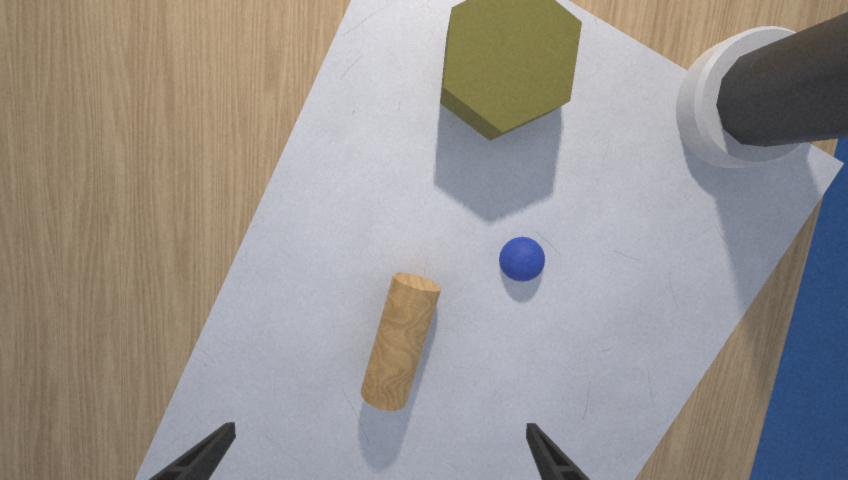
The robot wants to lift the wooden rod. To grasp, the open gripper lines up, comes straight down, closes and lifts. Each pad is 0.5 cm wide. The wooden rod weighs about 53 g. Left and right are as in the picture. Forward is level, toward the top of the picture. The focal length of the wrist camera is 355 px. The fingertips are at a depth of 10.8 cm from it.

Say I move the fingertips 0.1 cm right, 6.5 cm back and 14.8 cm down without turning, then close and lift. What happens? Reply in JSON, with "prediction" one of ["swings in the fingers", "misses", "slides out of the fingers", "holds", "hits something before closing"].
{"prediction": "holds"}

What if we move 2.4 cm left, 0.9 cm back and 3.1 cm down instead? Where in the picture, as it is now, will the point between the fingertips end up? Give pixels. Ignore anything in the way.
(329, 397)

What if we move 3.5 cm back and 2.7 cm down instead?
(390, 465)
